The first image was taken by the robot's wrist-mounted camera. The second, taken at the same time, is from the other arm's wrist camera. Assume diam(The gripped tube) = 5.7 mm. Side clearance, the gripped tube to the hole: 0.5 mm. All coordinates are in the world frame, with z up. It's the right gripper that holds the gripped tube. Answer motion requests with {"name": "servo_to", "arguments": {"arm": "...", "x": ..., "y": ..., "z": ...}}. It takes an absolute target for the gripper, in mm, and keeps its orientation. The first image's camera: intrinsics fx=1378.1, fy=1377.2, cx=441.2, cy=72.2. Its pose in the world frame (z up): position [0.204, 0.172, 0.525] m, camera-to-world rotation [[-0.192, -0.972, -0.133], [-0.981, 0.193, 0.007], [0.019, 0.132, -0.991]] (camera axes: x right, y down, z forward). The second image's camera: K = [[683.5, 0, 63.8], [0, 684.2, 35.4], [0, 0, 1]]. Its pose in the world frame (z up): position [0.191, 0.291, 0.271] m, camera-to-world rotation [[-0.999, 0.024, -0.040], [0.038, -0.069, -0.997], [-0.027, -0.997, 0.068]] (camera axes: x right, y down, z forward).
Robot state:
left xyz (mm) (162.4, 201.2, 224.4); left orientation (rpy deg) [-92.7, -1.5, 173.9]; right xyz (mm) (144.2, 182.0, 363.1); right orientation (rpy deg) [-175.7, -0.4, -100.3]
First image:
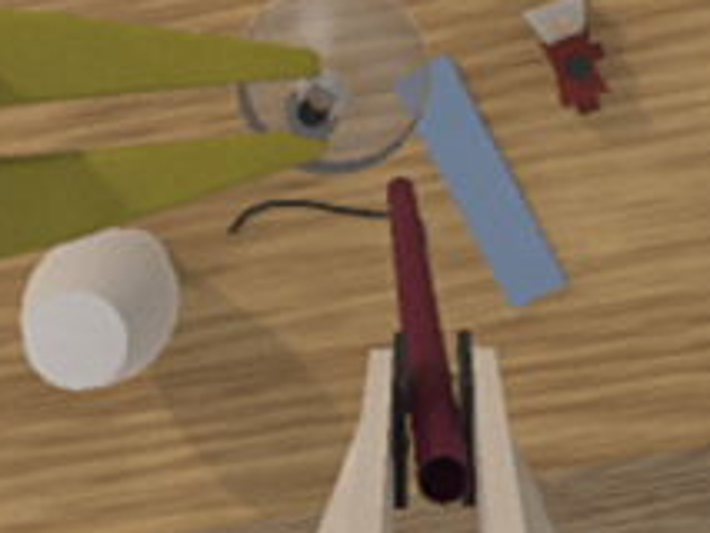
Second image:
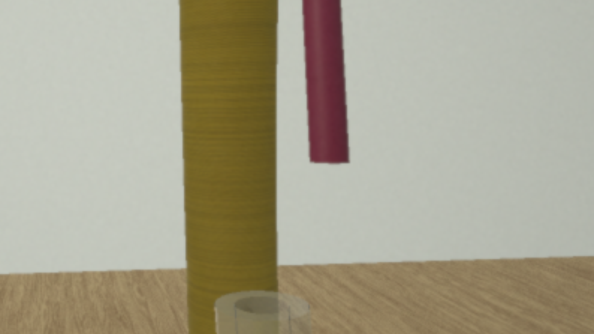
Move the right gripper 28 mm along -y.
{"name": "servo_to", "arguments": {"arm": "right", "x": 144.2, "y": 154.0, "z": 363.1}}

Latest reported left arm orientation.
[-92.7, -1.5, 173.9]
